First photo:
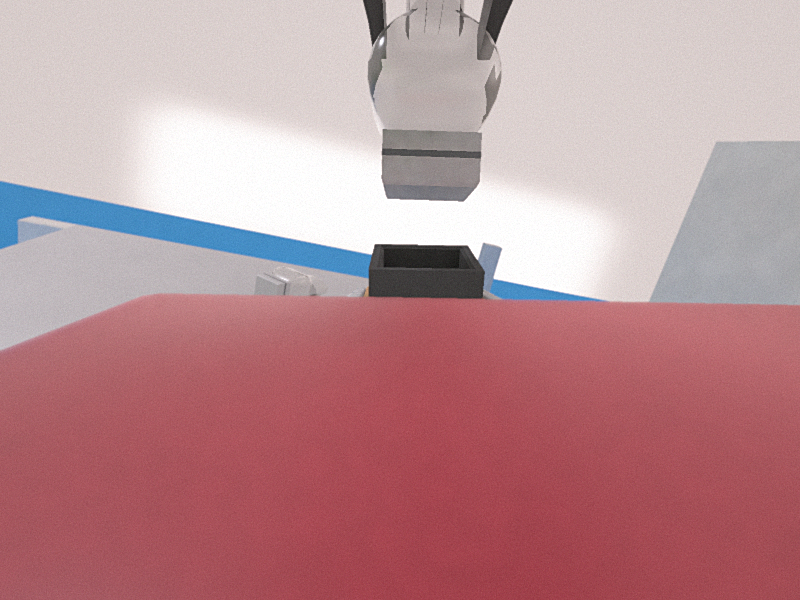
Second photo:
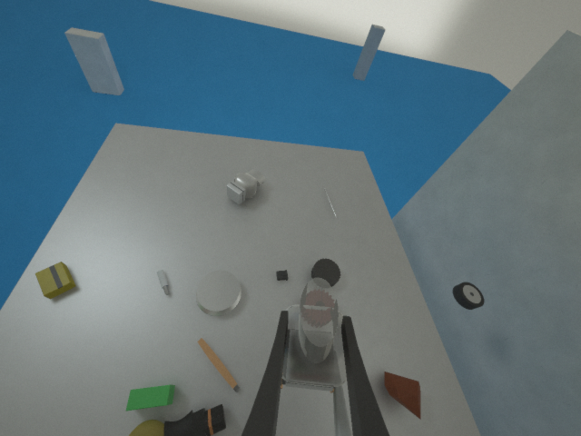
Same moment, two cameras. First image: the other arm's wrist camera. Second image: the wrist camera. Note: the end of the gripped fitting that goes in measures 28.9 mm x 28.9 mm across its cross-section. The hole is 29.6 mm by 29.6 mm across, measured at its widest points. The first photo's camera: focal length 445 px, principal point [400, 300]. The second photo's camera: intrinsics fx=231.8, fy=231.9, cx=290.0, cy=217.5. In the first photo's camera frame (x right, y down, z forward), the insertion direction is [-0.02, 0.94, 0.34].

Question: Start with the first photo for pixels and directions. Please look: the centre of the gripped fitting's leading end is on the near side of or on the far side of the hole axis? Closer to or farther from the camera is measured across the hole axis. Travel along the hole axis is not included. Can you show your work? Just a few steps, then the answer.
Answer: Tip at [427, 193], hole at [423, 255]
Gap along the axis ≈ 22.2 mm
Pushed straight in, it lands at [424, 259]
Its miss has a component of 4.0 px to the near side
Scale that way ≈ 0.72 px/mm
Offset = 4.0 / 0.72 = 5.6 mm
Answer: near side
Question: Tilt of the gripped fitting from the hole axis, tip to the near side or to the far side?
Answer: near side
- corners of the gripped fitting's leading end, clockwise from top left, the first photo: [383, 184], [476, 187], [464, 201], [387, 199]
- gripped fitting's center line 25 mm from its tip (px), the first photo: [430, 115]
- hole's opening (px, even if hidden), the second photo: [307, 356]
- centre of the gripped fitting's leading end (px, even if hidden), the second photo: [309, 363]
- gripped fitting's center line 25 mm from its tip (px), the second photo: [311, 348]
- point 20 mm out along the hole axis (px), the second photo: [309, 354]
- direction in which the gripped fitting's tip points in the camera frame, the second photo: [-0.02, 0.78, 0.63]
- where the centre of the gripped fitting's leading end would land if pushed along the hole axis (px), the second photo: [307, 365]
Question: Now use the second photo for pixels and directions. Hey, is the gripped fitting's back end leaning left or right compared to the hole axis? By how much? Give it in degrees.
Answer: 2 degrees right
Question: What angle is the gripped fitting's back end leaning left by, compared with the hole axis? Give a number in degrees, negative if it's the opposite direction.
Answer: -2
